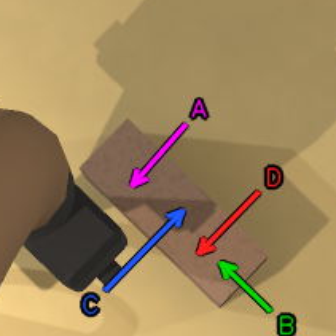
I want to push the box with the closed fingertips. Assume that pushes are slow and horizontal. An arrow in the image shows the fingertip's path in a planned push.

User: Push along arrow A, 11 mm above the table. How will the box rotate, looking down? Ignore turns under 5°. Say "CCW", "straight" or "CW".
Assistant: CCW
